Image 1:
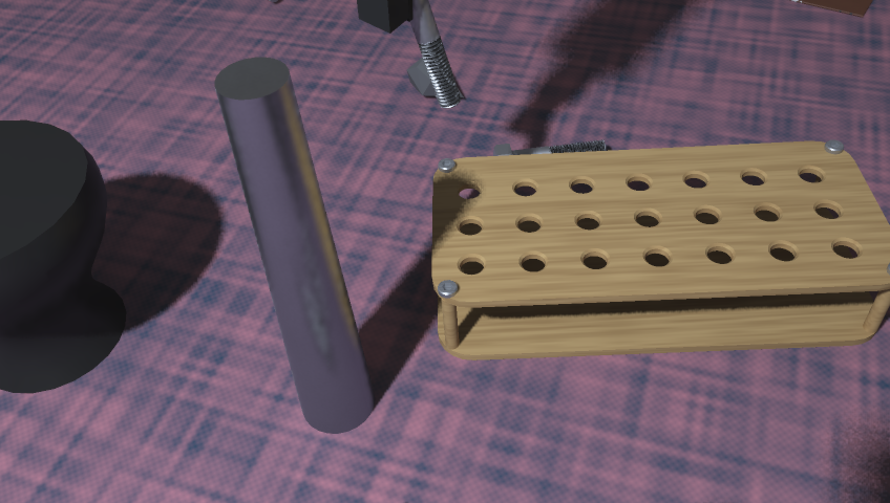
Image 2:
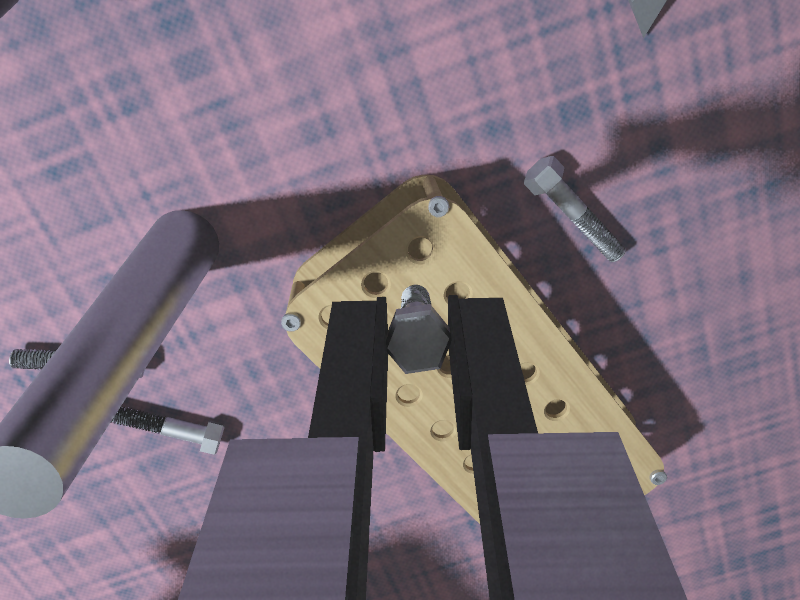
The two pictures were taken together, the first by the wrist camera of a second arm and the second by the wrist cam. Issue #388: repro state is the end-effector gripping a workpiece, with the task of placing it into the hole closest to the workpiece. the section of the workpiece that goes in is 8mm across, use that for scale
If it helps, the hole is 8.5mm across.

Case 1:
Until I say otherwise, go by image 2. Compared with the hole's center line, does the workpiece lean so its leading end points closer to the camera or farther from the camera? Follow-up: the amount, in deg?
farther, 15°

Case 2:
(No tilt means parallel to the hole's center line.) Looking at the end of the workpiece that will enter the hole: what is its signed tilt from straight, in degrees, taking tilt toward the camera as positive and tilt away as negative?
-15°

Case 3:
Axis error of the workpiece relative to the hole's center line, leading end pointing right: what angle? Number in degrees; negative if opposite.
1

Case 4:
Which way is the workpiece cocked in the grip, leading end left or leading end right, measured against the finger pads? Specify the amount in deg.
0°

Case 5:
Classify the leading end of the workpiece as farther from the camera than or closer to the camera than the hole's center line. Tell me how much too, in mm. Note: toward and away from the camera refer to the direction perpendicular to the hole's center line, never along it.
closer, 3.1 mm

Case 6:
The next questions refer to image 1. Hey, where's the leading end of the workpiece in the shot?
(450, 102)

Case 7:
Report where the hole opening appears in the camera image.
(469, 189)

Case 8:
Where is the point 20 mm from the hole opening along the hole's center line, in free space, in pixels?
(467, 148)

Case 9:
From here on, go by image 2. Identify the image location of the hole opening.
(420, 250)

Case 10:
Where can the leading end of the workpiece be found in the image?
(415, 298)

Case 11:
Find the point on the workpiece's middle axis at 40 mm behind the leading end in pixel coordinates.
(417, 332)

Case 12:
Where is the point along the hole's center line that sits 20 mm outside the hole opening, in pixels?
(426, 273)

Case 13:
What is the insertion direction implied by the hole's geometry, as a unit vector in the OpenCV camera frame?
[-0.06, -0.42, 0.90]

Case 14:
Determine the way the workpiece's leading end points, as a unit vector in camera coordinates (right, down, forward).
[0.01, -0.19, 0.98]

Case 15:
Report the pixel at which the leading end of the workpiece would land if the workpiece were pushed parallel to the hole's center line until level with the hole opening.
(405, 244)

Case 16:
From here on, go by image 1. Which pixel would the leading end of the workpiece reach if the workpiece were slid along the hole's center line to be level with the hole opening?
(456, 195)

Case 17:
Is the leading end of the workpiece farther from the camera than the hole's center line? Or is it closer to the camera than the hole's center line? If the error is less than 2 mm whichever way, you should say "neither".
closer

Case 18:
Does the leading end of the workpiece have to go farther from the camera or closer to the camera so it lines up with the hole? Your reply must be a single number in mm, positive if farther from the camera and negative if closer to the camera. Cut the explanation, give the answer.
2.6

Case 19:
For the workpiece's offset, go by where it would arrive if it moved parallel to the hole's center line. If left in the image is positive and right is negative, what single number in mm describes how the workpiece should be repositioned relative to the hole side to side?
-4.9 mm

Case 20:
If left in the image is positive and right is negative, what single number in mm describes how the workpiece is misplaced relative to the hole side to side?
+4.9 mm
